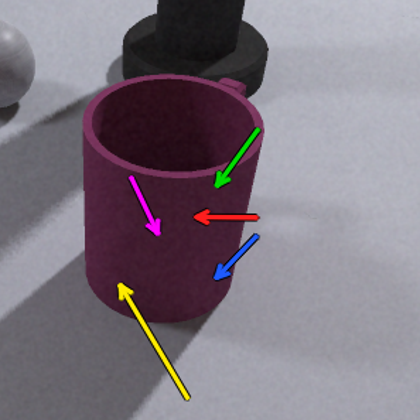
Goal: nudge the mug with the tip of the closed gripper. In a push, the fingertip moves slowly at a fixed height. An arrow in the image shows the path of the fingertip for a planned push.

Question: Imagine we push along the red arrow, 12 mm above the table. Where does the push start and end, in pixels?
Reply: From (256, 217) to (196, 217)

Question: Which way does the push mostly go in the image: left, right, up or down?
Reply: left

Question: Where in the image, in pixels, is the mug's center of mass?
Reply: (170, 204)

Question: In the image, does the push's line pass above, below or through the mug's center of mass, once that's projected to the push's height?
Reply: Above it

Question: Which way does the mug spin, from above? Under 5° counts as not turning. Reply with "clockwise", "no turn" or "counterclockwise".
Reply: counterclockwise
